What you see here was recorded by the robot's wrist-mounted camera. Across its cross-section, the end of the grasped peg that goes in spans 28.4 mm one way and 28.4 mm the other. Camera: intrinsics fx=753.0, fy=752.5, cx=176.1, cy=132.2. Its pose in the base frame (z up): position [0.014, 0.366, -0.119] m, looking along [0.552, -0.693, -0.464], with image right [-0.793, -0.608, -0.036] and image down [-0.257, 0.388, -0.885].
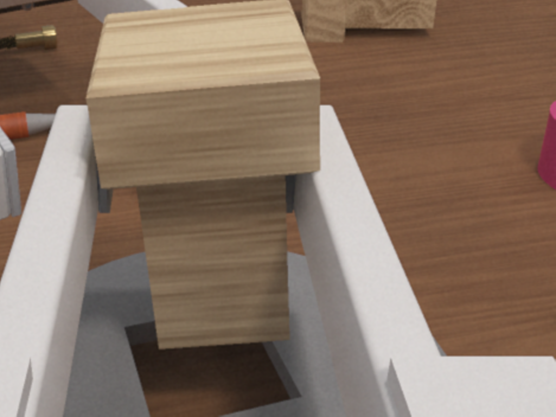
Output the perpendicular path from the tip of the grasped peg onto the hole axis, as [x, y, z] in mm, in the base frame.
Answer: [-3.1, 9.9, 0.0]
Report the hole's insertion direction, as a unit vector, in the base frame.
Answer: [0.00, 0.00, -1.00]
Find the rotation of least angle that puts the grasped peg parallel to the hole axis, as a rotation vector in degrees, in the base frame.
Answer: [3, -2, 0]
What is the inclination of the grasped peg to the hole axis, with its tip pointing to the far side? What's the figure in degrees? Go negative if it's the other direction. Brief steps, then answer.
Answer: If it were straight, the grasped peg would be seen about 50° from end-on
It's seen about 49° from end-on
Its back end leans 50 - 49 = 1° to the near side, so its tip points to the far side
Answer: 1
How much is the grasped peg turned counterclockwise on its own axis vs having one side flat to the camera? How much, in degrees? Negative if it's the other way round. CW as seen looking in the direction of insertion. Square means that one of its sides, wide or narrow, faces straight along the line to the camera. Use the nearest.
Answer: 0
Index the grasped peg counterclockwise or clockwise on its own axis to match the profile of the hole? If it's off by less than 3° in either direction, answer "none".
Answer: Counterclockwise
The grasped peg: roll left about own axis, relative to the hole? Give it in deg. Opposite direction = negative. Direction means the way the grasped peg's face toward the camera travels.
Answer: 15
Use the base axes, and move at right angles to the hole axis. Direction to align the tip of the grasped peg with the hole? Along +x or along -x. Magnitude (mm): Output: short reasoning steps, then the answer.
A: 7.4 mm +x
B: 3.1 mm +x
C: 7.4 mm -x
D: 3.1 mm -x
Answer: Move right ≈ -3.3 mm, along [-0.81, -0.58, 0.00]
Move to the far side ≈ -9.9 mm, along [0.58, -0.81, 0.00]
x: -3.3 × -0.81 + -9.9 × 0.58 = -3.1 mm
Answer: D
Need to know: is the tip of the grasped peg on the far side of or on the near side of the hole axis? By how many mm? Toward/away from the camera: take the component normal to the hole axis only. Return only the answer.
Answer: 9.9 mm to the far side
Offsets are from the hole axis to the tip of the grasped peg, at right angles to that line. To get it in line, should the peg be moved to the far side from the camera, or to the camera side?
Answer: To the camera side, 9.9 mm.
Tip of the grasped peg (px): (220, 300)
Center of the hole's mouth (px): (207, 359)
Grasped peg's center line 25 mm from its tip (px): (213, 212)
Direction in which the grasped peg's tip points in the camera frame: [0.09, 0.87, 0.48]
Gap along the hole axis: 9.0 mm
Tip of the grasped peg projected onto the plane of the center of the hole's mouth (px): (221, 329)
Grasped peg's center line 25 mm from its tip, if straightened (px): (219, 210)
